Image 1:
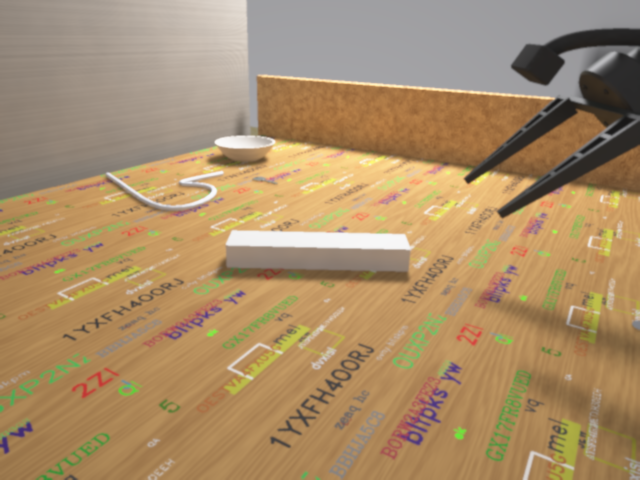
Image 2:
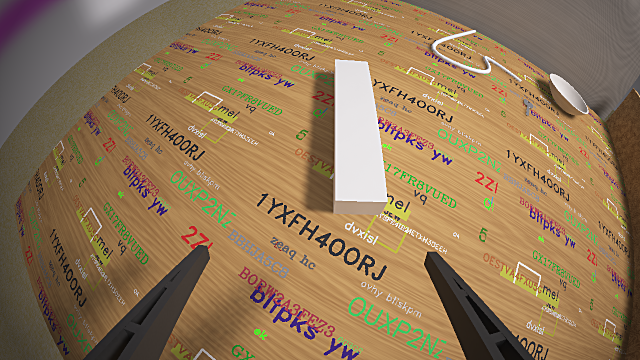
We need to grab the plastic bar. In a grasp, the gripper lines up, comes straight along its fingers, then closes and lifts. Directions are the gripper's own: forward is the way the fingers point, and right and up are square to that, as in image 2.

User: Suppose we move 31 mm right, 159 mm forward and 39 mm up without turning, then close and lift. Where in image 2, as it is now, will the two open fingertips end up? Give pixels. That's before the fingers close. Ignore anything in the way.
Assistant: (303, 121) and (400, 125)

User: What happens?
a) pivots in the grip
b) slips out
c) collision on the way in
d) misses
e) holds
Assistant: e

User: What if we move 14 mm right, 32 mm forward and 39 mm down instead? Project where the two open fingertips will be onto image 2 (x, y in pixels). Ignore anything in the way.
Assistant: (261, 275) and (414, 276)

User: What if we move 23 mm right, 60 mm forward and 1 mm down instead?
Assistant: (279, 201) and (425, 203)

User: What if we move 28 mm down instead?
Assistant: (220, 296) and (411, 302)

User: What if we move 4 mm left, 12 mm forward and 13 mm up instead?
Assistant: (205, 213) and (415, 220)

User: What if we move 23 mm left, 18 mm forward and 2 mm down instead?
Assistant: (184, 230) and (369, 240)

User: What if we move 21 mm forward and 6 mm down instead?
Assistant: (225, 238) and (409, 243)

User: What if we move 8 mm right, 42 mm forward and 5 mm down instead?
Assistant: (250, 219) and (412, 223)
